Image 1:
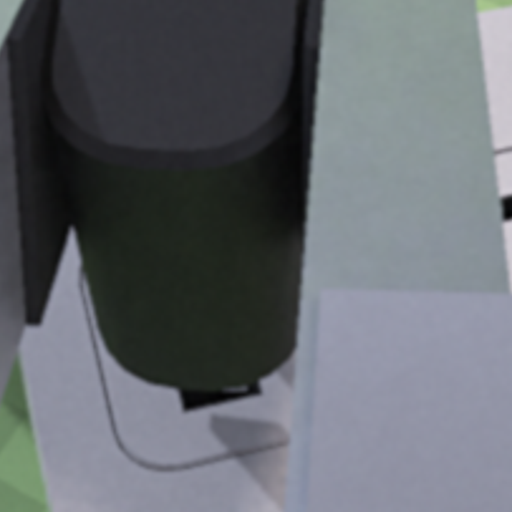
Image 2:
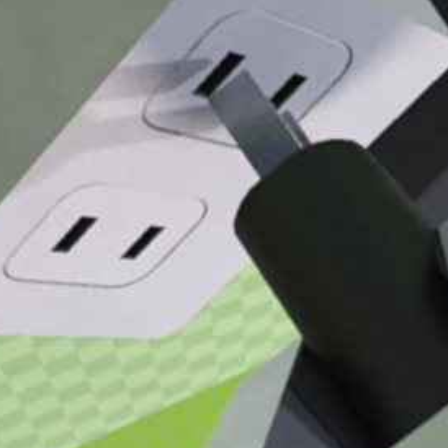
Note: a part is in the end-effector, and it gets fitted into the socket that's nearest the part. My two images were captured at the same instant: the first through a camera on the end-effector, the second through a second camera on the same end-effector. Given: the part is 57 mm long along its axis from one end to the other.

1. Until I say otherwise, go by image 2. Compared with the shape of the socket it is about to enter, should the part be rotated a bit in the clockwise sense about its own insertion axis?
No

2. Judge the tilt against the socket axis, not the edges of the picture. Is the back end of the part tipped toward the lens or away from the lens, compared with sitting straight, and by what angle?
Toward the lens, 1.8°

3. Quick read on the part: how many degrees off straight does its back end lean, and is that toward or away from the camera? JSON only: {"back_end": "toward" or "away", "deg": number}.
{"back_end": "toward", "deg": 1.8}

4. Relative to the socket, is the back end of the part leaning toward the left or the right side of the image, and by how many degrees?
Toward the right side, 3.3 degrees

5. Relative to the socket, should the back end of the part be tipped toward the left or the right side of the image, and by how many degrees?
Toward the left side, 3.3 degrees
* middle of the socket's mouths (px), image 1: [204, 332]
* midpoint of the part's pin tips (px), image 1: [219, 324]
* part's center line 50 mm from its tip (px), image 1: [187, 33]
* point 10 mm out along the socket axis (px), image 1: [205, 284]
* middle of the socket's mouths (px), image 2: [251, 85]
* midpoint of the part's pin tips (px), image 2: [250, 105]
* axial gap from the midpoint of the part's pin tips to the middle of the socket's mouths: 0.002 m
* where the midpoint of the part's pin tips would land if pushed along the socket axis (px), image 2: [241, 91]
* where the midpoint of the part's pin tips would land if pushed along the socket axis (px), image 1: [219, 335]
